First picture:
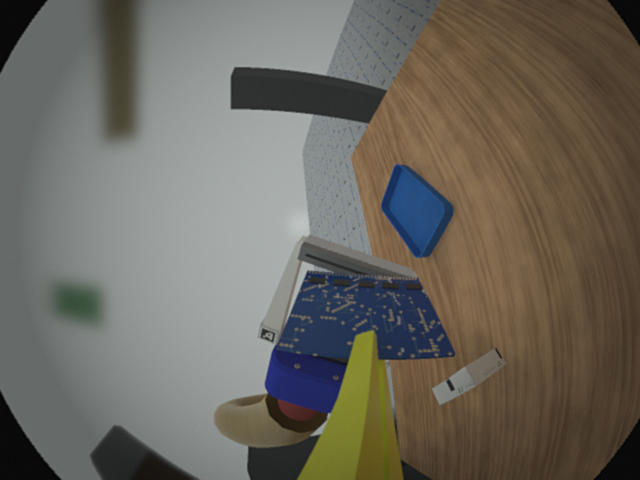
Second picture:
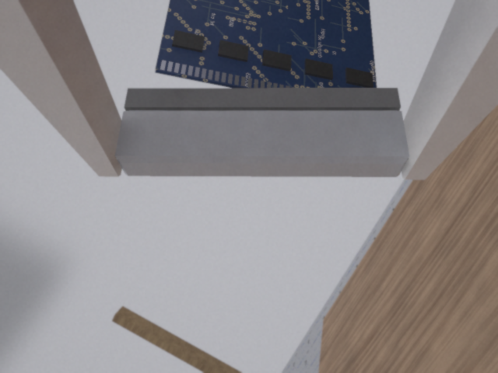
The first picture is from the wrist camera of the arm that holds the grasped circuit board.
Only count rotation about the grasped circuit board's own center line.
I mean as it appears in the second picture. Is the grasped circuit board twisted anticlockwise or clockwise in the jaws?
anticlockwise
